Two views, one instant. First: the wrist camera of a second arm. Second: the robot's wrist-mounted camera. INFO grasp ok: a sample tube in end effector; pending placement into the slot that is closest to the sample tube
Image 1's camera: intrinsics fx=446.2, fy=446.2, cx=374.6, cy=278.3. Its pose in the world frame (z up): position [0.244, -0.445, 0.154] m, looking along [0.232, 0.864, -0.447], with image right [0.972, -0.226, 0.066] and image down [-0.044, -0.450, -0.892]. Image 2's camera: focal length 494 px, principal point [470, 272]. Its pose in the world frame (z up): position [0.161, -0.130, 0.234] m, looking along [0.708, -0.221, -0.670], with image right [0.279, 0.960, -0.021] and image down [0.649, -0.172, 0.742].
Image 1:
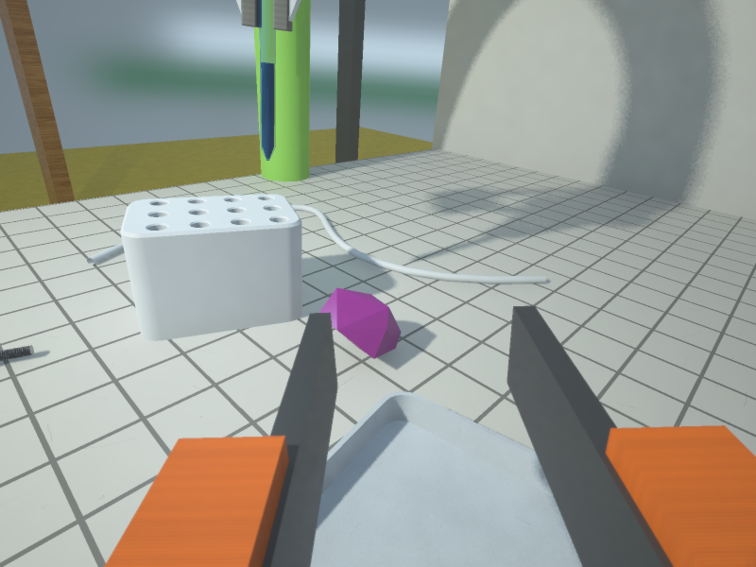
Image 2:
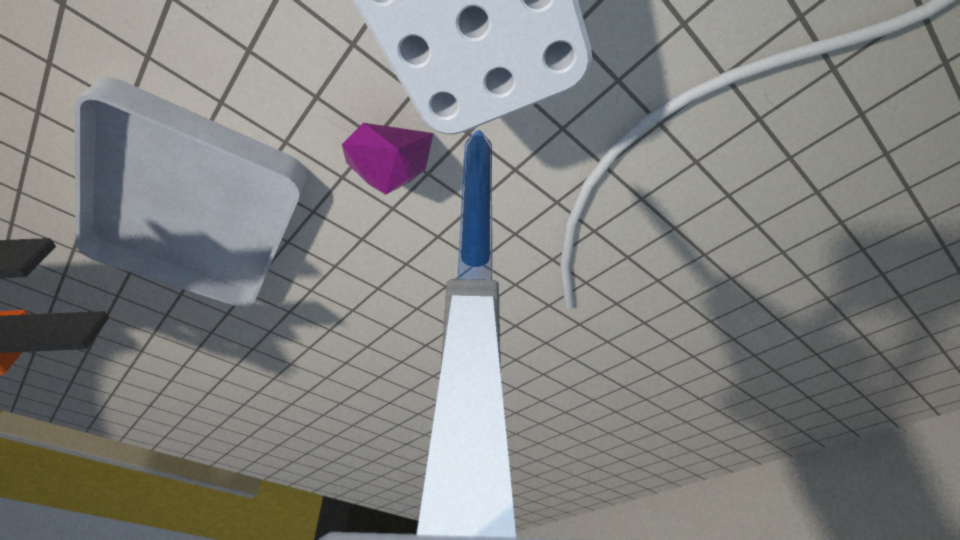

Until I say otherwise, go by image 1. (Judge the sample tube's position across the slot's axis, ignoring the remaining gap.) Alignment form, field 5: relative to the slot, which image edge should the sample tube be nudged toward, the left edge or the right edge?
Right edge

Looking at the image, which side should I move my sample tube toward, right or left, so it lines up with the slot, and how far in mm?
Right, 2 mm

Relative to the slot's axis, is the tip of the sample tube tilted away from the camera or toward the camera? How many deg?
0.9° away

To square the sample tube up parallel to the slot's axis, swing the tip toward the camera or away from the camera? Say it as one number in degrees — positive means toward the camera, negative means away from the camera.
0.9

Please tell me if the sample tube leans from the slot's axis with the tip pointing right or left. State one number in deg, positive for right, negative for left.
-2.2

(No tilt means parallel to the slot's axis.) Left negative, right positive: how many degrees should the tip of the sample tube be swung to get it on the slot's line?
2.2°

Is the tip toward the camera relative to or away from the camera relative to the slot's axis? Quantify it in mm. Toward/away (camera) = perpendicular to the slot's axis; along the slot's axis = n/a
7 mm toward
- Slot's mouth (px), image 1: [272, 207]
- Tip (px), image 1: [268, 160]
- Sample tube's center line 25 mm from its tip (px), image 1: [267, 118]
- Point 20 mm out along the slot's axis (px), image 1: [271, 178]
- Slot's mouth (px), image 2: [499, 82]
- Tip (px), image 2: [478, 132]
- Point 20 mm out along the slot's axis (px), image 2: [500, 110]
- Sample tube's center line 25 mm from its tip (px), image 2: [477, 182]
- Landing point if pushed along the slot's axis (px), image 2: [479, 83]
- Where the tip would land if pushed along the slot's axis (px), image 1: [270, 211]
